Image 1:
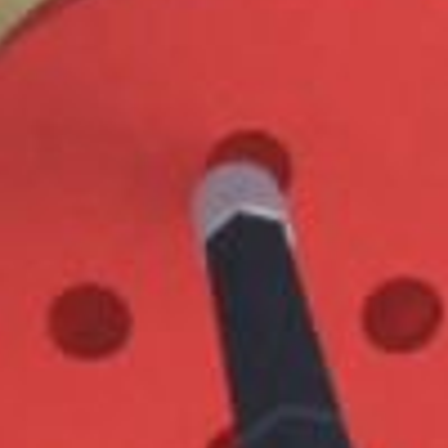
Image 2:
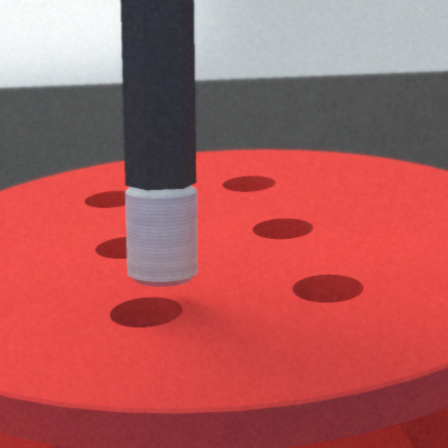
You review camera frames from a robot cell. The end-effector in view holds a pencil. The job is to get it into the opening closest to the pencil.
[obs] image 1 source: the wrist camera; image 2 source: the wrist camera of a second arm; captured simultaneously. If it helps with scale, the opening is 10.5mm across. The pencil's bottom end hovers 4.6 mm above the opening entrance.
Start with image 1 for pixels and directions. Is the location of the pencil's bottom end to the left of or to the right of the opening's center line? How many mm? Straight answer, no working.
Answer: left, 2.3 mm

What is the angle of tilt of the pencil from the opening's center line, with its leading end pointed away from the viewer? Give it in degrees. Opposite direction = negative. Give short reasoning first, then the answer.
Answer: If it were straight, the pencil would be seen about 16° from end-on
It's seen about 24° from end-on
Its back end leans 24 - 16 = 8° away from the viewer, so its leading end points toward the viewer
=> -8

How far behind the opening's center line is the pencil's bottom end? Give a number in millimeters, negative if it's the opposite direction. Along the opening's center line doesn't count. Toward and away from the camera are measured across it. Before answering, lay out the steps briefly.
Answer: Image 1: leading end at (236, 199), opening at (248, 171)
Image 2: leading end at (162, 279), opening at (146, 311)
Let g be the gap along the axis, d the offset away from image 1's camera, and s the offset to the right in image 1
s ≈ -2.3 mm
In image 1 it looks 2.8 mm out along the axis: 0.26 g + 0.96 d + 0.03 s = 2.8
In image 2 it looks 4.4 mm out along the axis: 0.91 g + 0.37 d + 0.18 s = 4.4
Solving: g = 4.6 mm, d = 1.7 mm
=> 1.7
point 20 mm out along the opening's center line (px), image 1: (262, 219)
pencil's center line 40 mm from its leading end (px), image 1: (278, 378)
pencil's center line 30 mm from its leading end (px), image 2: (158, 68)
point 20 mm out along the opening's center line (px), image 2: (134, 179)
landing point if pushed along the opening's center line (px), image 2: (165, 308)
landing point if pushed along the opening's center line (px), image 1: (233, 189)

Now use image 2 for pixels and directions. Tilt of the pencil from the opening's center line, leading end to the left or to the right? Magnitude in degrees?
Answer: left, 4°

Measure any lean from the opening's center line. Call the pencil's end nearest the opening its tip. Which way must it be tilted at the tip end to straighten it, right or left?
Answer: right

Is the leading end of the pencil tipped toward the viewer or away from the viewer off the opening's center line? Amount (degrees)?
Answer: toward, 7°

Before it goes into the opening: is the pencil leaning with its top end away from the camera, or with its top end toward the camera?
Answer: away
